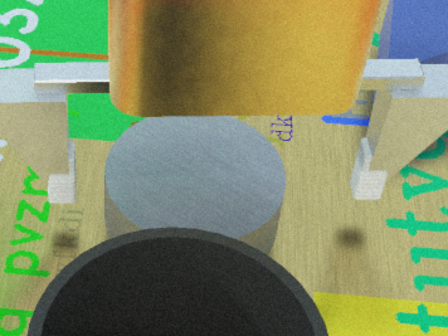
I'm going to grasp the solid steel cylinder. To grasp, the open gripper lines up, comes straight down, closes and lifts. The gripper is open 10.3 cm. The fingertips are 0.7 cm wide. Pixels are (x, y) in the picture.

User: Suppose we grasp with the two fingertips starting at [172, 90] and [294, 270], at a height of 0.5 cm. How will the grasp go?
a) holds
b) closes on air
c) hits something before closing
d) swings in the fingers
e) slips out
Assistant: e
